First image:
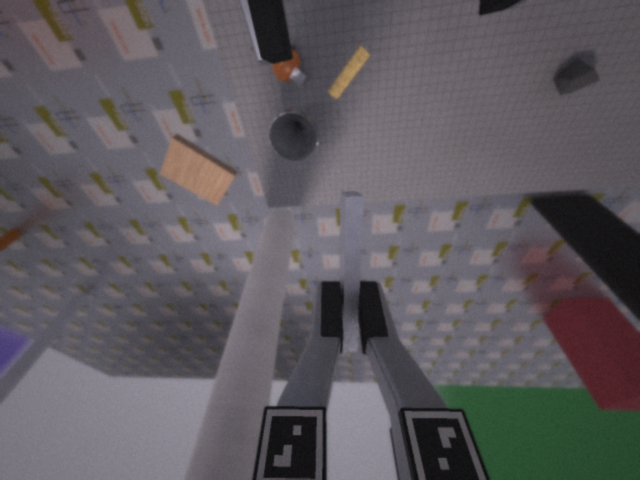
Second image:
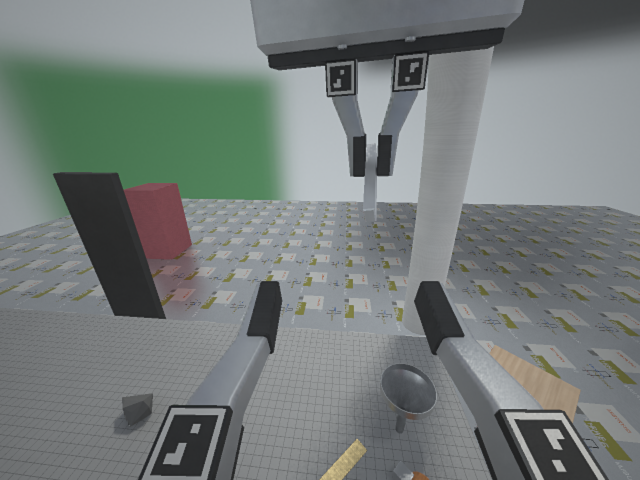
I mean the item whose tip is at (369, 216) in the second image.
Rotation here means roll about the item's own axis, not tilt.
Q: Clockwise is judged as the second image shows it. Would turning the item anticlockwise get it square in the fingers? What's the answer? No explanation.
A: no

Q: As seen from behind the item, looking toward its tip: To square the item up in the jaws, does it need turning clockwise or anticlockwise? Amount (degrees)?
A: anticlockwise, 8.0°
